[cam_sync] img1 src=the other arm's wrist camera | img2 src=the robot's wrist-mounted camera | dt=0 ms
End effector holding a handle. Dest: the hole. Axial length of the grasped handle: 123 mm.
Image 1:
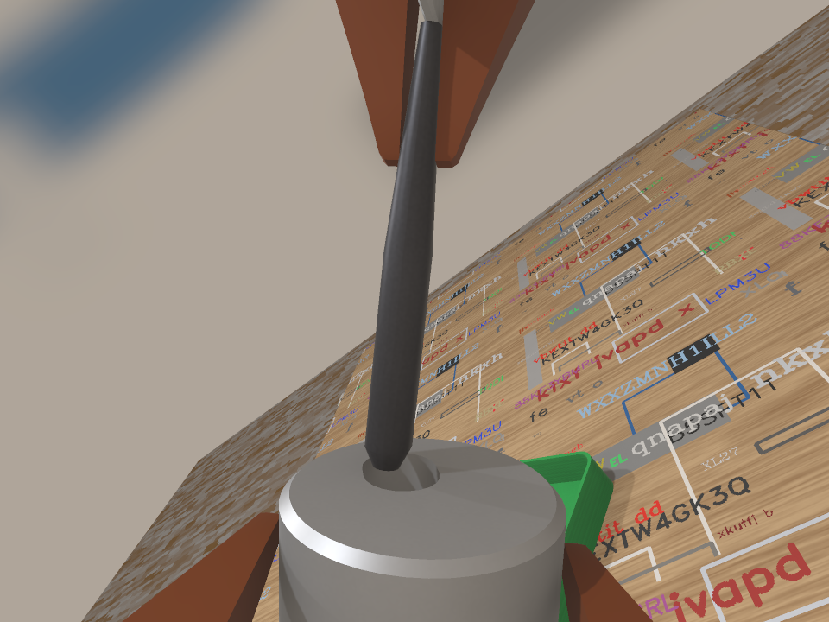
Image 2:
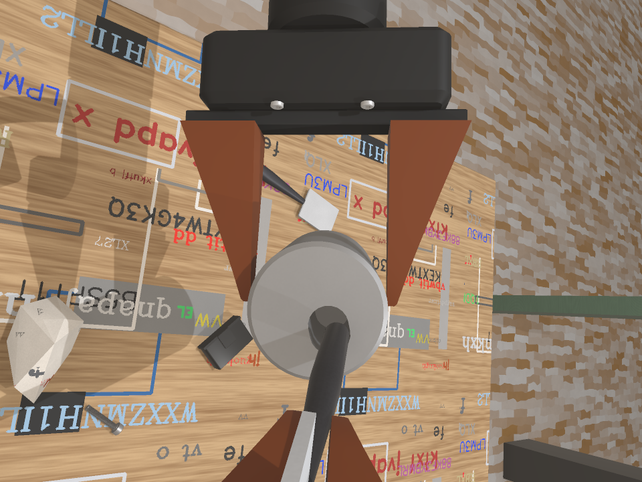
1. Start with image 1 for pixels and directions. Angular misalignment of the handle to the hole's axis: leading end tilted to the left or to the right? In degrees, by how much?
4° left

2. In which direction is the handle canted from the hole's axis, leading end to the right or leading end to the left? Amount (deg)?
4° left

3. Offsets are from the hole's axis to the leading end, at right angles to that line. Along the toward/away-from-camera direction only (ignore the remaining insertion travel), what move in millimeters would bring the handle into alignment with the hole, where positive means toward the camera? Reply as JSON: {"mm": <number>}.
{"mm": 1.8}

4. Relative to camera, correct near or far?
Near

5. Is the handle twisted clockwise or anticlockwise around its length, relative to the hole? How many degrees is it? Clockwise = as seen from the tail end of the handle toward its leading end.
18° clockwise

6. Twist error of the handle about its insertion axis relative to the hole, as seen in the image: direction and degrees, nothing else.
clockwise 18°

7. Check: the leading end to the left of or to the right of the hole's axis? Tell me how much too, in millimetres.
2.7 mm left

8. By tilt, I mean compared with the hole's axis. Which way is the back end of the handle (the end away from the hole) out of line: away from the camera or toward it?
Away from the camera

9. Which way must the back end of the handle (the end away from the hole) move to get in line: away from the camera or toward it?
Toward it

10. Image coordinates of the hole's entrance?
(400, 470)

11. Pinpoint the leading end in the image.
(386, 464)

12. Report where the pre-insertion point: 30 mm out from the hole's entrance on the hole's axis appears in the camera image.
(405, 318)

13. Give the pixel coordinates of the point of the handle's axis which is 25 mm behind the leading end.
(399, 339)

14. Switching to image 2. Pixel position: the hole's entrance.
(329, 329)

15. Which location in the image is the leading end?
(337, 334)

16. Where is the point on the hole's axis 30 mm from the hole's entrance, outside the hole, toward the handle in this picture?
(326, 357)

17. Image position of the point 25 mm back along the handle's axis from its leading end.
(330, 361)

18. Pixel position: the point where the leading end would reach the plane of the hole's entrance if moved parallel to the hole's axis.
(337, 334)

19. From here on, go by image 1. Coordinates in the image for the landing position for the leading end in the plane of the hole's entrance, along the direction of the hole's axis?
(386, 466)
